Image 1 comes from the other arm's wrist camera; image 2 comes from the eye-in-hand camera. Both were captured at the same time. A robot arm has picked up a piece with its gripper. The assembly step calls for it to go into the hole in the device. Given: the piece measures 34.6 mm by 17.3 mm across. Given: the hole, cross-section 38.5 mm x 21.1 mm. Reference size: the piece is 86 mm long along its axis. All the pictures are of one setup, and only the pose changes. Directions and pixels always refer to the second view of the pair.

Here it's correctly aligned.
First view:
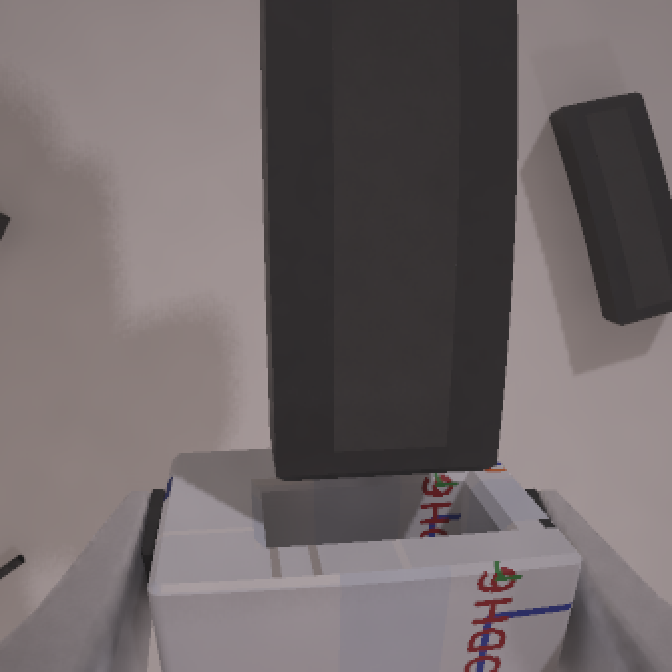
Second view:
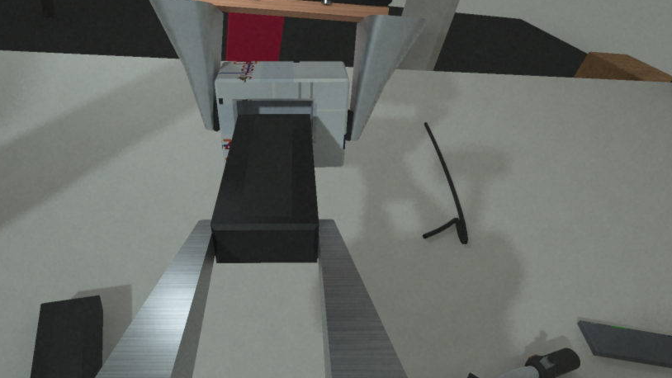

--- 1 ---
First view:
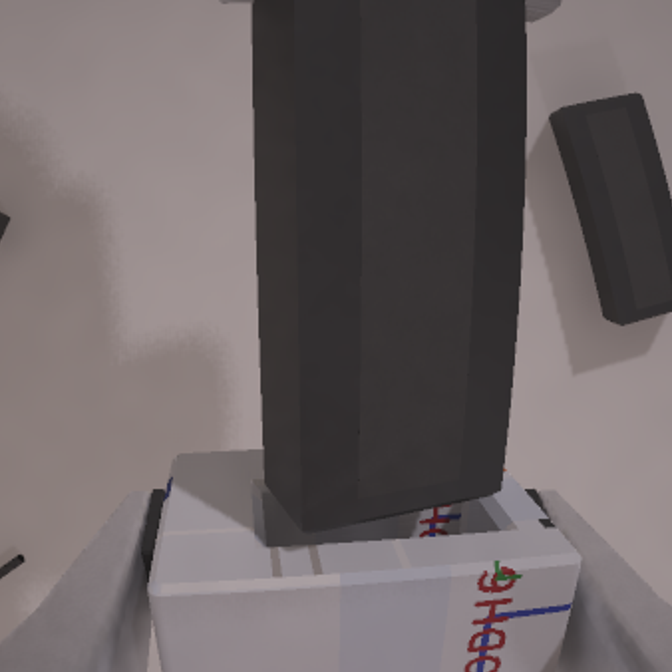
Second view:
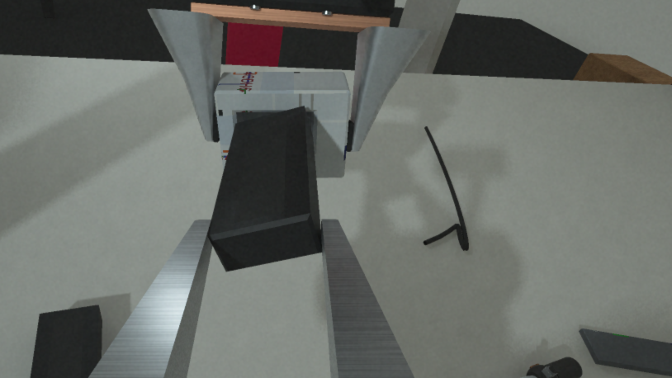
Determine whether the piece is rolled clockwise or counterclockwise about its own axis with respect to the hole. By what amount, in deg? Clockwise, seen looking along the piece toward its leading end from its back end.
15.2° counterclockwise
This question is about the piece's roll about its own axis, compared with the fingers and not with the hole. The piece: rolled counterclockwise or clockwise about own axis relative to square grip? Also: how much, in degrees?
15.2° counterclockwise
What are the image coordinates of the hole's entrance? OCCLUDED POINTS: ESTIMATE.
(275, 132)
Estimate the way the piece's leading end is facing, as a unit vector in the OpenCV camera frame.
[0.00, -0.58, 0.81]
